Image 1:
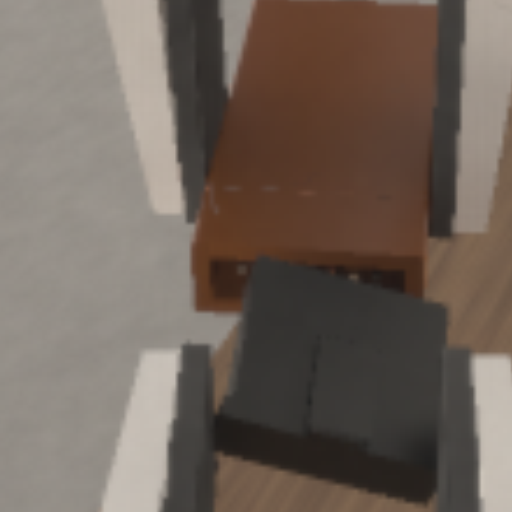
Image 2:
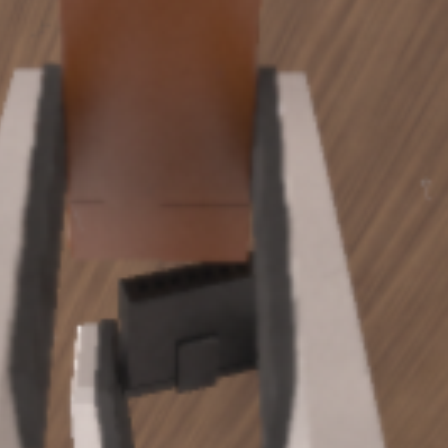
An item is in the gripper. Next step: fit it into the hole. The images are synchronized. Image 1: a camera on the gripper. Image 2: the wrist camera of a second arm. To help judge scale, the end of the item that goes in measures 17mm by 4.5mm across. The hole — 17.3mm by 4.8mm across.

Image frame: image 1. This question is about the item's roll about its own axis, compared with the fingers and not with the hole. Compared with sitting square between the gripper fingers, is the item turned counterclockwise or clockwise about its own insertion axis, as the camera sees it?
Clockwise
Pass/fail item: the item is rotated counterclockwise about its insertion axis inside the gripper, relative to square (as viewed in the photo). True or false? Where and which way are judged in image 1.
False
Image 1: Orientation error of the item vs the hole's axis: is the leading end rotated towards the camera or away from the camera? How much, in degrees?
8° towards
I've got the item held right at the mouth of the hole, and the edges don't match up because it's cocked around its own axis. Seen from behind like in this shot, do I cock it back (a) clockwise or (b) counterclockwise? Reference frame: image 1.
b
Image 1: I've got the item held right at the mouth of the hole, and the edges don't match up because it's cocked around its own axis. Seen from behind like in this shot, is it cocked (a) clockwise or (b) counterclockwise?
a
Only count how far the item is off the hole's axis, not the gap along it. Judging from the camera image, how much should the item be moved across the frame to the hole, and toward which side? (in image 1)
4 mm toward the left
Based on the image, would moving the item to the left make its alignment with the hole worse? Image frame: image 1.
No
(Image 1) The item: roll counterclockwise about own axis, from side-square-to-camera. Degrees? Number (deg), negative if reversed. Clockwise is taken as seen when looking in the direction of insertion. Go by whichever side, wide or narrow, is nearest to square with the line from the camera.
-12
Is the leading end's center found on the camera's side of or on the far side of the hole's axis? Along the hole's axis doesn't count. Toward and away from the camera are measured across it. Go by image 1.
Camera's side
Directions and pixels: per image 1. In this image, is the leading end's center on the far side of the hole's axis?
No
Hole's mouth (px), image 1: (306, 285)
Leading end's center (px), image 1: (347, 294)
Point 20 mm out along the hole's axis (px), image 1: (280, 444)
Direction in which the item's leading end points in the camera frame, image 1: [0.10, -0.69, 0.71]
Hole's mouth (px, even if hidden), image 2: (159, 238)
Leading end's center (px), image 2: (192, 277)
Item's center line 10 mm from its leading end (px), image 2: (190, 330)
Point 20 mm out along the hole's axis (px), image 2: (159, 358)
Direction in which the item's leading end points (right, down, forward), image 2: [0.01, -0.81, -0.59]
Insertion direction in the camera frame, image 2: [0.01, -0.88, -0.48]
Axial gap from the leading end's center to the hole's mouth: 0.4 cm
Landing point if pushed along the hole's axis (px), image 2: (192, 252)
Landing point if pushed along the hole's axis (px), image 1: (351, 266)
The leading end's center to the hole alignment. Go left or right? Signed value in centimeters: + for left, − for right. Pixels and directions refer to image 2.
0.4
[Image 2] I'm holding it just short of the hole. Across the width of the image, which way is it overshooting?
To the right.
